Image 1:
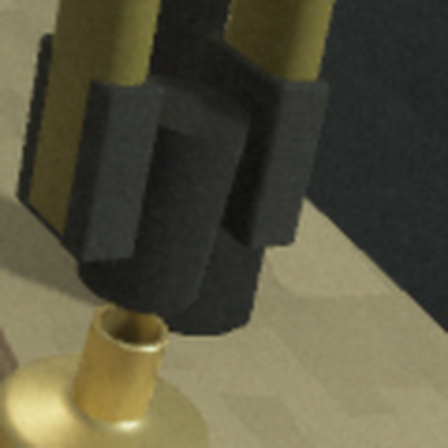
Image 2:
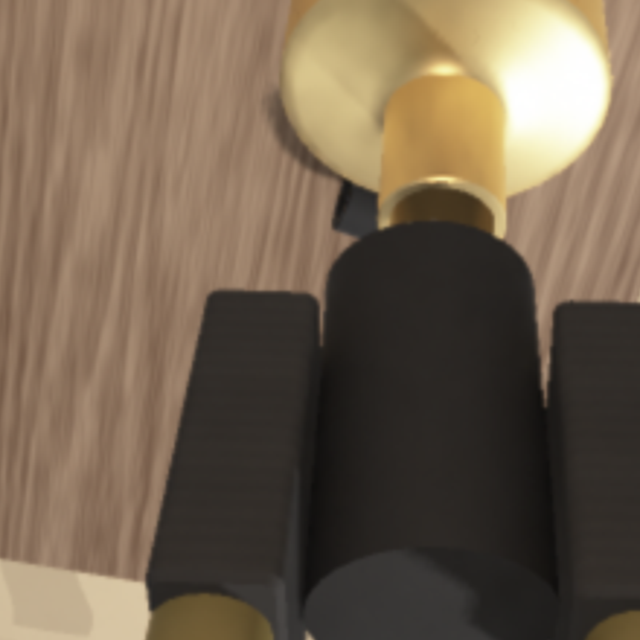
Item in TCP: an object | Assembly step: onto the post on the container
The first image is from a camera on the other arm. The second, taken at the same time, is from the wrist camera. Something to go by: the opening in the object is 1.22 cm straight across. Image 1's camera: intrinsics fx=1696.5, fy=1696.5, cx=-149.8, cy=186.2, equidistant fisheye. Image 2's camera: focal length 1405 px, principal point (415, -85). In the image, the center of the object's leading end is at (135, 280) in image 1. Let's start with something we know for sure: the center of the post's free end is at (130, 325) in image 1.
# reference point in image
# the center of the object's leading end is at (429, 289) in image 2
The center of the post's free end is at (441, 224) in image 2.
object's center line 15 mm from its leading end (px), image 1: (164, 186)
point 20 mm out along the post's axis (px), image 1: (164, 202)
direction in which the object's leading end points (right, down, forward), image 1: [-0.17, 0.86, 0.49]
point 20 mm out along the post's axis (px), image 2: (437, 431)
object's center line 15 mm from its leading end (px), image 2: (431, 454)
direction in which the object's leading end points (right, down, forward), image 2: [0.00, -0.58, 0.81]
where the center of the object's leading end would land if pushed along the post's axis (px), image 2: (431, 220)
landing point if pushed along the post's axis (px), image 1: (123, 324)
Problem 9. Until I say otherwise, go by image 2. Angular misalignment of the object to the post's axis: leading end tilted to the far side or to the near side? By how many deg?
0.4 degrees to the far side
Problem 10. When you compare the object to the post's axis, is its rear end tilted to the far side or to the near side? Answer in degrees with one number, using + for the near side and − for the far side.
0.4
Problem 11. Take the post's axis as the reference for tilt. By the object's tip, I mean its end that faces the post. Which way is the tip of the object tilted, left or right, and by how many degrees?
Left, 1.7 degrees
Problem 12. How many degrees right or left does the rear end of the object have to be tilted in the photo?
1.7° left.
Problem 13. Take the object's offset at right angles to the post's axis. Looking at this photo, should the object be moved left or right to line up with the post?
It should be moved right.
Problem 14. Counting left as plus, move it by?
-1 mm
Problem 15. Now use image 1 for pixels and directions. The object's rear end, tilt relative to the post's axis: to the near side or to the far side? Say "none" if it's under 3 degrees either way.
none
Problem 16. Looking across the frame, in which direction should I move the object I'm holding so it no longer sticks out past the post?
To the right.
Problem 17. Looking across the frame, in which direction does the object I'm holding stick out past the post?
To the left.
